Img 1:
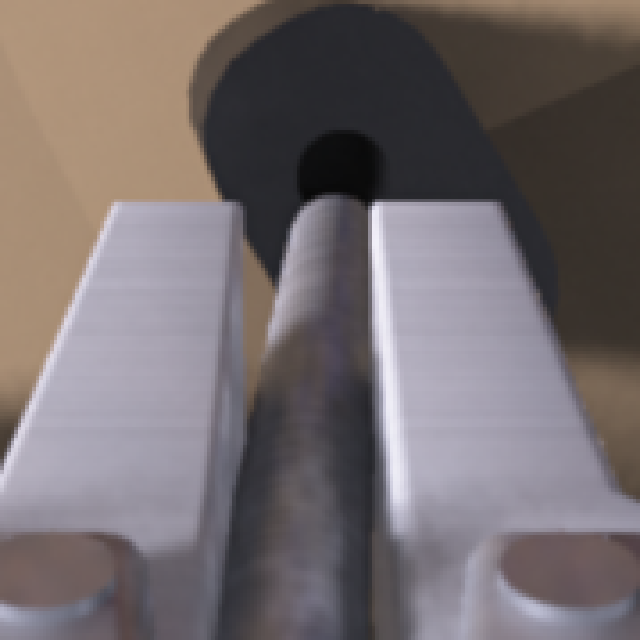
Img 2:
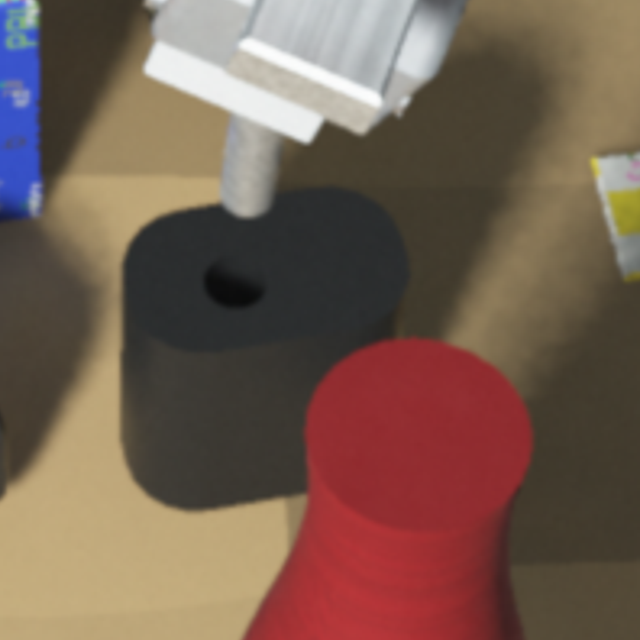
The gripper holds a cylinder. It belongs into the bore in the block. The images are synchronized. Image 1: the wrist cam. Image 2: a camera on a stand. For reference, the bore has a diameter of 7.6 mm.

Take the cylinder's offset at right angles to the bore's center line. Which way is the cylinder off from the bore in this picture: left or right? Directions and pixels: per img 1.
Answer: left
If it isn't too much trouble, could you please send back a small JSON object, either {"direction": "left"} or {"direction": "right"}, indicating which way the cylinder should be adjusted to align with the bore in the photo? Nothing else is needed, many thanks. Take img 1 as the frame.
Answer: {"direction": "right"}
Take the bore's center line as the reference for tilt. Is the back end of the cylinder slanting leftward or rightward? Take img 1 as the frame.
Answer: It slants leftward.
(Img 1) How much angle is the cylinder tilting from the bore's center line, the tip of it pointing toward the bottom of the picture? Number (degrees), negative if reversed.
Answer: -5
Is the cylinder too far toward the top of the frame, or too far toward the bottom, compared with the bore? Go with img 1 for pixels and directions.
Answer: Too far toward the bottom
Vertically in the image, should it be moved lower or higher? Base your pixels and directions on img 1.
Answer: Higher
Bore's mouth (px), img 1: (343, 177)
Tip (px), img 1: (336, 241)
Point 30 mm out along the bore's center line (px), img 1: (391, 231)
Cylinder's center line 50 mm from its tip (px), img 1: (303, 498)
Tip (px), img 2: (247, 191)
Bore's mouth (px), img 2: (235, 282)
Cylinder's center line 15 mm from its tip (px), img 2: (257, 130)
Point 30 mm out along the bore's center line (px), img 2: (244, 132)
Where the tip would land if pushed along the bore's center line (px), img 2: (240, 305)
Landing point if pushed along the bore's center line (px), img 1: (306, 198)
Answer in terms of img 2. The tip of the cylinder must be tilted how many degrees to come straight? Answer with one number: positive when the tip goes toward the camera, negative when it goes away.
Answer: +8°
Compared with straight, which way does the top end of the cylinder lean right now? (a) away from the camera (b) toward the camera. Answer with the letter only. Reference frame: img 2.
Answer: b
